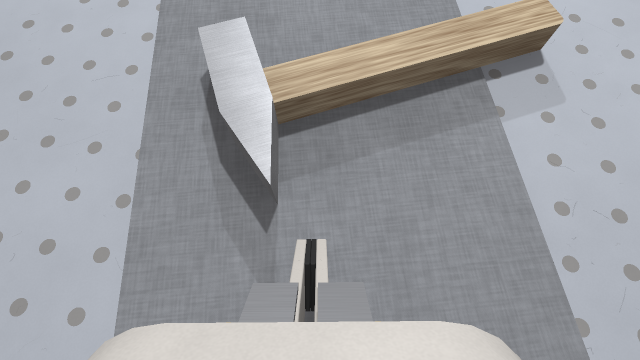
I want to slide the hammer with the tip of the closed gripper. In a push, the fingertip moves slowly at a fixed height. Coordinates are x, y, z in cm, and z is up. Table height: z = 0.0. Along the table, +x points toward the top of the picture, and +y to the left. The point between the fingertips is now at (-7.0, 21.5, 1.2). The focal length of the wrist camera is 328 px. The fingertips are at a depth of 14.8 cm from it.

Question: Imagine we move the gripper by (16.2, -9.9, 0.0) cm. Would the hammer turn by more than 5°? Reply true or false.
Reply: true

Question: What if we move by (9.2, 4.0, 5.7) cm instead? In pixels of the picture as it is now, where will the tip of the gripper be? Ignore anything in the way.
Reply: (211, 5)

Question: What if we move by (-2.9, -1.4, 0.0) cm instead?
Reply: (344, 330)

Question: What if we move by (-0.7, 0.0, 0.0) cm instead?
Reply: (311, 275)

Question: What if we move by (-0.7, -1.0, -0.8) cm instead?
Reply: (334, 278)
